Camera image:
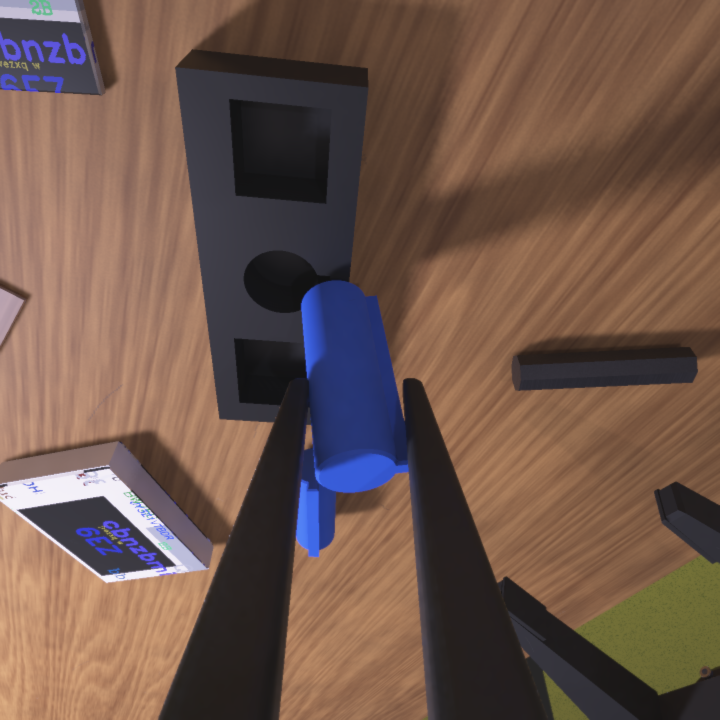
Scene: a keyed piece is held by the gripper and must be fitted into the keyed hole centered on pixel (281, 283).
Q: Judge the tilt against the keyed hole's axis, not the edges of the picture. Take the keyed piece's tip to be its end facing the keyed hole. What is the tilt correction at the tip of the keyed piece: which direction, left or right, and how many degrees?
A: Right, 8°
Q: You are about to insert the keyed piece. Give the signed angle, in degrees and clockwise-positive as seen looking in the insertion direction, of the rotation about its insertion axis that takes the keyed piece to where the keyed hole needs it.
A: +6°
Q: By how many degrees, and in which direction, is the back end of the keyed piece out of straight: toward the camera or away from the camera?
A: 6°, away from the camera
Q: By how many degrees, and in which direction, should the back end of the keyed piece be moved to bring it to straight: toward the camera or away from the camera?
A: 6°, toward the camera
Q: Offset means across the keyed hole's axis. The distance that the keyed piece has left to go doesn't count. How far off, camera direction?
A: 3.7 mm too far from the camera.
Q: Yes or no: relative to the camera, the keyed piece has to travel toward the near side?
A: Yes
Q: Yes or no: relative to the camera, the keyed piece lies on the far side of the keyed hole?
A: Yes
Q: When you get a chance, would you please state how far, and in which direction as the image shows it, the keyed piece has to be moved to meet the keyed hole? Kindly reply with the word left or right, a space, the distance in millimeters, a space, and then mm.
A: left 18.2 mm
